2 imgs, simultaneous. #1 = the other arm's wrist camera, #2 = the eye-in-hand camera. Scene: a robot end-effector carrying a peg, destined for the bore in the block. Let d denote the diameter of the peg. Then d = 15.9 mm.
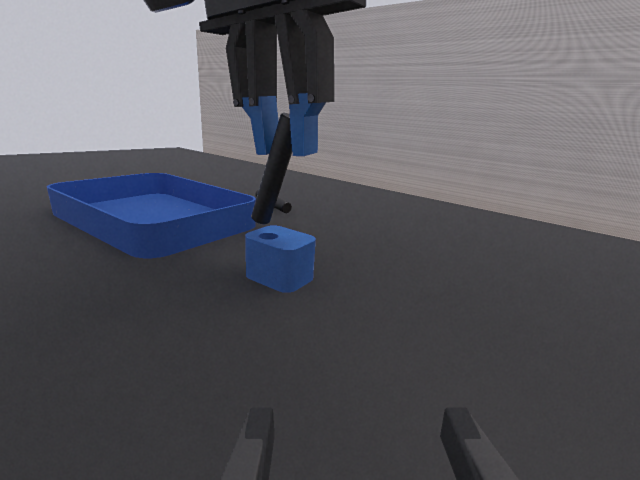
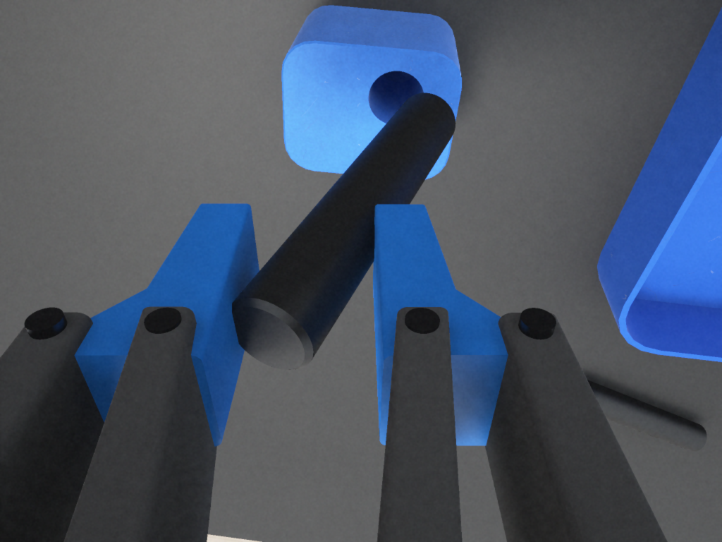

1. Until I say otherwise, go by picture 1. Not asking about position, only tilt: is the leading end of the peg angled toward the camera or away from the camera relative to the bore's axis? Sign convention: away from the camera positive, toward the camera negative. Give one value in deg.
+11
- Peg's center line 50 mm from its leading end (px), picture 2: (354, 219)
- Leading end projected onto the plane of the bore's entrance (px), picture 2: (427, 102)
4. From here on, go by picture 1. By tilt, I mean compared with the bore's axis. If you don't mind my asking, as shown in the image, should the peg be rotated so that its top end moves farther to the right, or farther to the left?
Its top end should move 15° farther to the left.
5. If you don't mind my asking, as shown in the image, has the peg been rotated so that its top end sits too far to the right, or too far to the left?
Its top end sits 15° too far to the right.
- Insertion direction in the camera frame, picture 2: [0.08, -0.65, 0.76]
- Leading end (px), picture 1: (260, 219)
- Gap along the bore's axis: 12.0 mm
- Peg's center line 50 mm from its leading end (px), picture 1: (277, 163)
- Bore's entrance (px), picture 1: (268, 236)
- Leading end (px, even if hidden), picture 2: (428, 120)
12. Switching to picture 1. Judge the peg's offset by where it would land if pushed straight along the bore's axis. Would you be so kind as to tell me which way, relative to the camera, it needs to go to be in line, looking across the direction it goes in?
Toward the camera
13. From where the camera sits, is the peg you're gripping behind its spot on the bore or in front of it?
Behind
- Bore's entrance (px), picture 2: (396, 98)
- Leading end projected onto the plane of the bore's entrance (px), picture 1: (260, 233)
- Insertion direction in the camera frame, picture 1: [-0.06, 0.93, 0.37]
